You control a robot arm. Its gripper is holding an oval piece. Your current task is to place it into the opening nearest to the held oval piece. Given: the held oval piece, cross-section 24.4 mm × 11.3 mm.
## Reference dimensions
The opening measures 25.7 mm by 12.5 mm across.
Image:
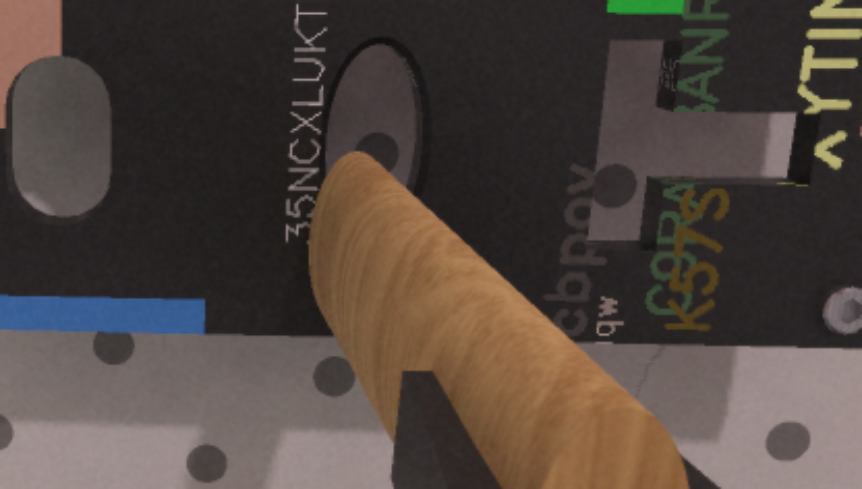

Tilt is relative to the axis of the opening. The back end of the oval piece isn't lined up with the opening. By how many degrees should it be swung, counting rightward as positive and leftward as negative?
-4°

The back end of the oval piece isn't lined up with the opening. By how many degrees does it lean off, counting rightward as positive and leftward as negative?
+4°

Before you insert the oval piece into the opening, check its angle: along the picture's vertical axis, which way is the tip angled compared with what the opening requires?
Up

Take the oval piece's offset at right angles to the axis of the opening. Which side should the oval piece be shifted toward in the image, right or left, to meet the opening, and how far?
Right, 2.4 mm

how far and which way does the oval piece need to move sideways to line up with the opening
2.4 mm right

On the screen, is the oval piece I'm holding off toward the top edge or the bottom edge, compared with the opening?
bottom

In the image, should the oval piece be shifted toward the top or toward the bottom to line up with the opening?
Toward the top

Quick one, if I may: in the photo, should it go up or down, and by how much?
Up, 12.8 mm
